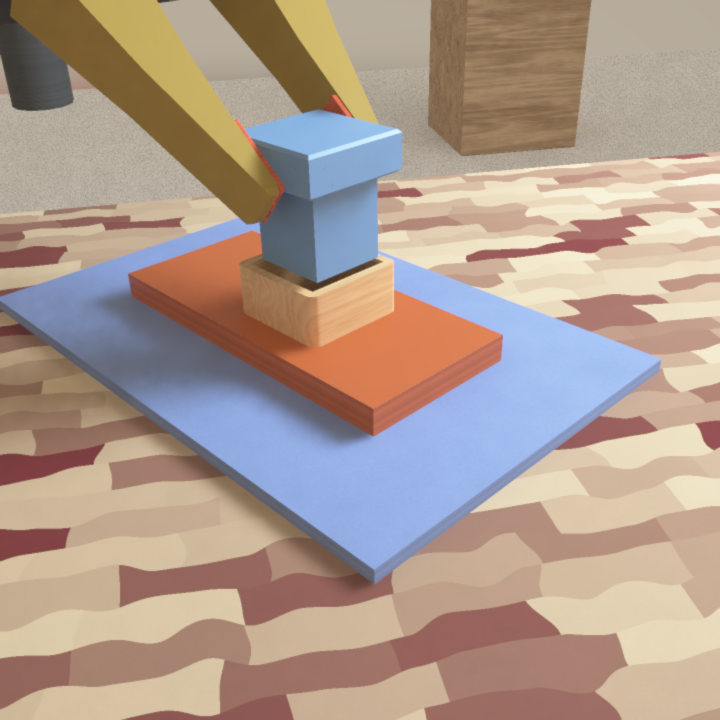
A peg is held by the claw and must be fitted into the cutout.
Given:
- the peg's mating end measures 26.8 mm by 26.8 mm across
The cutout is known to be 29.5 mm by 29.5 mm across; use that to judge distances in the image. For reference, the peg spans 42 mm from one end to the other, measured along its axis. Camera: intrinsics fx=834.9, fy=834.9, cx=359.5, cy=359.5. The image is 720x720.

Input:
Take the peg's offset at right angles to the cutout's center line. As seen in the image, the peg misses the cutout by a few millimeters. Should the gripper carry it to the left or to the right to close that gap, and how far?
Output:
To the left, 1 mm
